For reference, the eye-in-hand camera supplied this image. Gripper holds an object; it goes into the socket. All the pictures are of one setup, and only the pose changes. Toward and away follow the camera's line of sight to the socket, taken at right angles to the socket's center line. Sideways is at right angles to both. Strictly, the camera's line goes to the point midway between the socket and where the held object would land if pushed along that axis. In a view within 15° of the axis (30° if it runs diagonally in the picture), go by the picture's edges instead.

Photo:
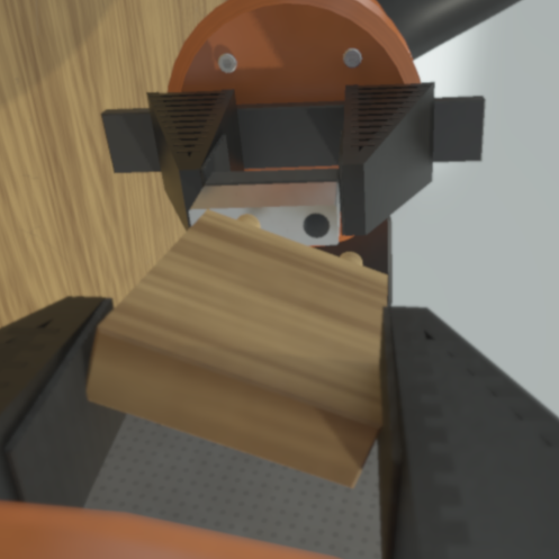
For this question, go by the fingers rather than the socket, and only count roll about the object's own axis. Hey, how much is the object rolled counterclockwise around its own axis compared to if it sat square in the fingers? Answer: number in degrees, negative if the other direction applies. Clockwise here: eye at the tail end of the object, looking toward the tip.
-18.4
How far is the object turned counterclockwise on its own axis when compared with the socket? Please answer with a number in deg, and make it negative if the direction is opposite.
-22.1
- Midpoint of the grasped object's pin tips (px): (299, 244)
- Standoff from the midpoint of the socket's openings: 5.8 mm

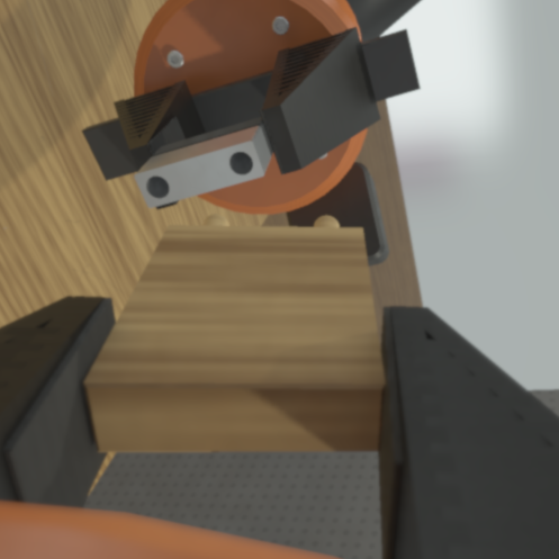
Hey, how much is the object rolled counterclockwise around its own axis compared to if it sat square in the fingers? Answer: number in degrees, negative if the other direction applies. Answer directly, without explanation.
0.0
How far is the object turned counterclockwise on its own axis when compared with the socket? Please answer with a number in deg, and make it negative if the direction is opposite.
-17.9
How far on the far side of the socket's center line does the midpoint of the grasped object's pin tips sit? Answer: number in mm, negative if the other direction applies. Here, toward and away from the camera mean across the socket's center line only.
-9.9
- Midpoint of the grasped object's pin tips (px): (271, 225)
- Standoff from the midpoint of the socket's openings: 29.5 mm

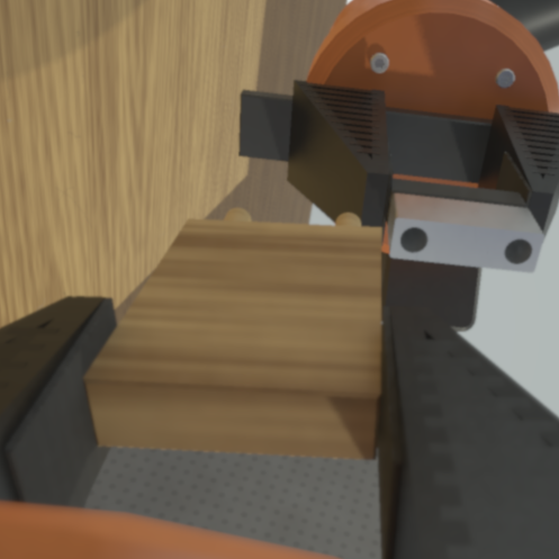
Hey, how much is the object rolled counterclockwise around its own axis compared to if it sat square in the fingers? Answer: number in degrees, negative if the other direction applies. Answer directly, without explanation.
0.0
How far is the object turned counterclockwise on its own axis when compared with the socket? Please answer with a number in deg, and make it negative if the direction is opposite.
4.8
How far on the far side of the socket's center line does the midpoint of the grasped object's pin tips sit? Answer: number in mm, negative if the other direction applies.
-8.5
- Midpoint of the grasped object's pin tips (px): (293, 221)
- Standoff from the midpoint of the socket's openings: 1.7 mm
